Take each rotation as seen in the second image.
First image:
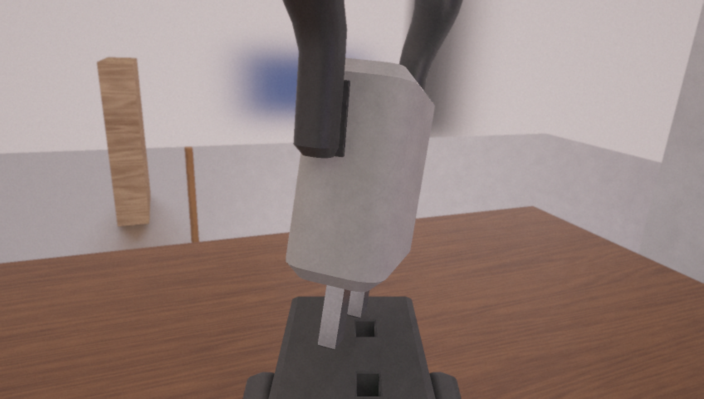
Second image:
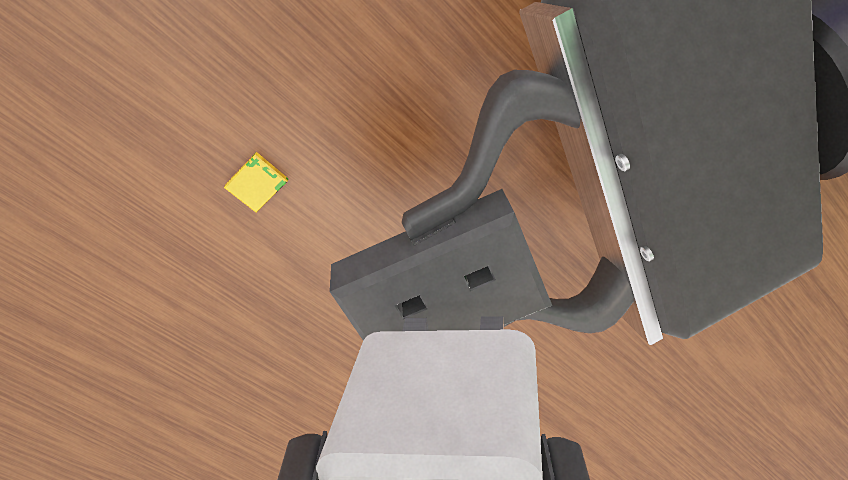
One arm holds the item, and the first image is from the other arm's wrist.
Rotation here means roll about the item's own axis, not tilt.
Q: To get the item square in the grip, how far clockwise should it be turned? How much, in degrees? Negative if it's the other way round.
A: 7
